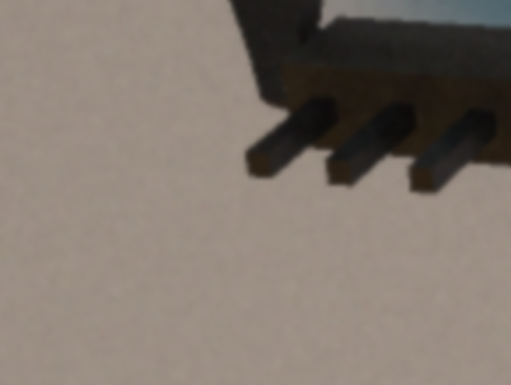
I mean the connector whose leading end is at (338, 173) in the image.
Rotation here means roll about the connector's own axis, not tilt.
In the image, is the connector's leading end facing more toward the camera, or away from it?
Toward
